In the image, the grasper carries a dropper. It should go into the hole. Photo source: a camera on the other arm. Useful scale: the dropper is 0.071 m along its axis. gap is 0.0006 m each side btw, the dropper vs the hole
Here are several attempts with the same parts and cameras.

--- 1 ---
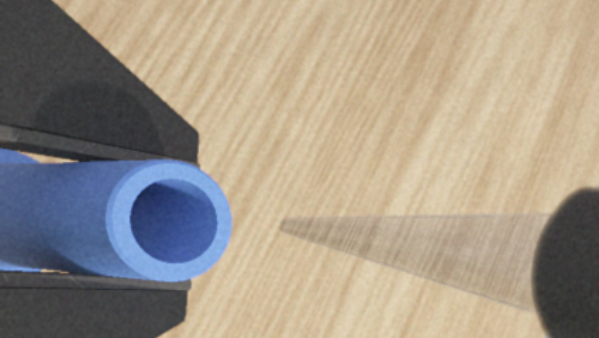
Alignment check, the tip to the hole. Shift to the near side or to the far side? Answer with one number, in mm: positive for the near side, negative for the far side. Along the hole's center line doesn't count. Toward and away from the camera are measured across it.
-1.5
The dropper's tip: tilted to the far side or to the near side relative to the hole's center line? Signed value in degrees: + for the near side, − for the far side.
-4

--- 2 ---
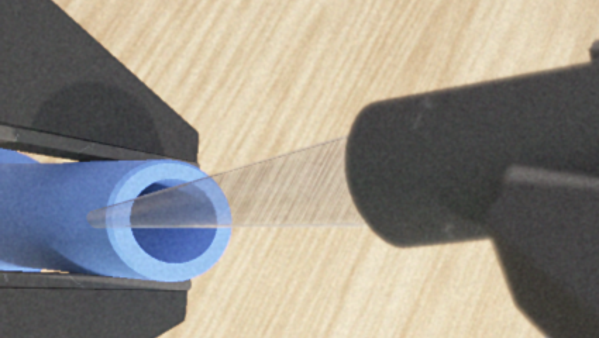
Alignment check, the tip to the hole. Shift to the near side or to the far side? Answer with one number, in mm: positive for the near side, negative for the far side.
-9.4
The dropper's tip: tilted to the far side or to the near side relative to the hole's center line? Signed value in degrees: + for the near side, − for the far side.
8

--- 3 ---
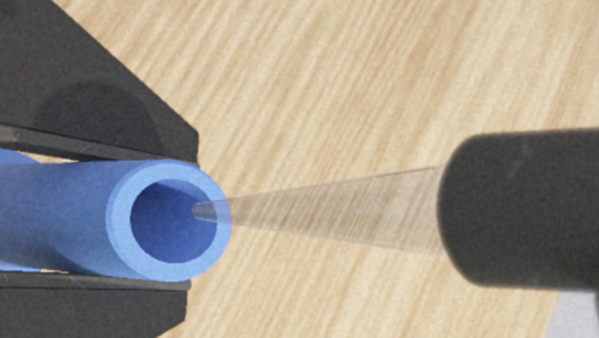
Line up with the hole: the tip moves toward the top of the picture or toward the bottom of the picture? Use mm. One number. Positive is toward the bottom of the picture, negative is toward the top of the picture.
1.2
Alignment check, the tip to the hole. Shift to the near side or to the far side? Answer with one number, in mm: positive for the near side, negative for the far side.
-4.0
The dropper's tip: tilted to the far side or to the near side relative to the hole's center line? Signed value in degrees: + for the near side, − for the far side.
1

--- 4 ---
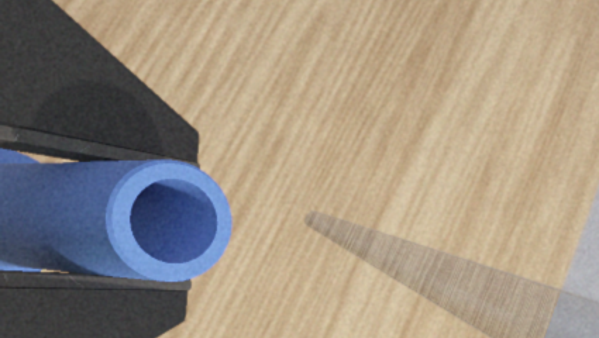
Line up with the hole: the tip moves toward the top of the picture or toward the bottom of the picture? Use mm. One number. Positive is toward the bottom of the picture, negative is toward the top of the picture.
0.8
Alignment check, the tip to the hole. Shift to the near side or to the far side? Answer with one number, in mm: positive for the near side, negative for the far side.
-1.1
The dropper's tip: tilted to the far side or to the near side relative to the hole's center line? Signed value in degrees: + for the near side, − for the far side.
8

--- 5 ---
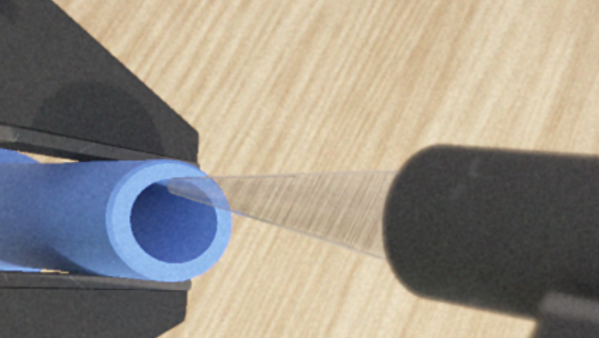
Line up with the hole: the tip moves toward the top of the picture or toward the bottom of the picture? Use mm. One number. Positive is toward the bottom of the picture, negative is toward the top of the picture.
3.8
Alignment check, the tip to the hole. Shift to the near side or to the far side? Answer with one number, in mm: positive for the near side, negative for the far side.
-4.8
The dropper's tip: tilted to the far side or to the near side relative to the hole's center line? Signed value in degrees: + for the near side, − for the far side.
-2

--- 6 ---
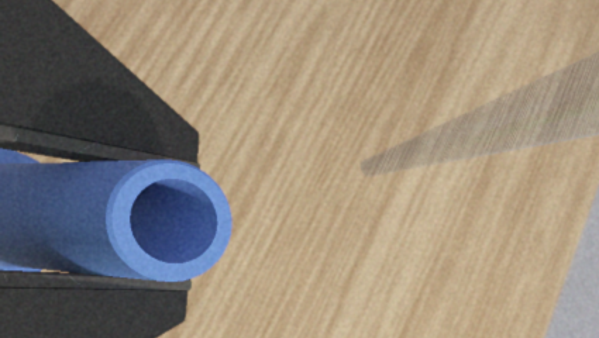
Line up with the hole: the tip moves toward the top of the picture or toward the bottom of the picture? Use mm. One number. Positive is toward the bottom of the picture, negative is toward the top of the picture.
5.8
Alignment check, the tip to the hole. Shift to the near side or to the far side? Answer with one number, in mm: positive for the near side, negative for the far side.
2.3
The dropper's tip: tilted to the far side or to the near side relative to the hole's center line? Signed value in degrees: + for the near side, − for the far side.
8

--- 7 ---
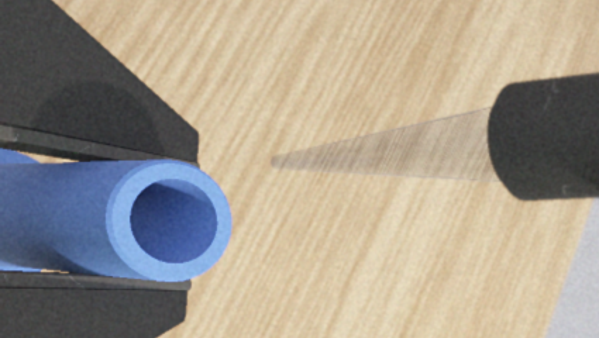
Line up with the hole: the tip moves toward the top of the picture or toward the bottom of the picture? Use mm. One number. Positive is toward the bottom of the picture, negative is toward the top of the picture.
7.0
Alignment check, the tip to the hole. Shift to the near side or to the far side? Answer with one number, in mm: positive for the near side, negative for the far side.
10.8
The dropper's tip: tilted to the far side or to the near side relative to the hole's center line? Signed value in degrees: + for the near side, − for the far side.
3
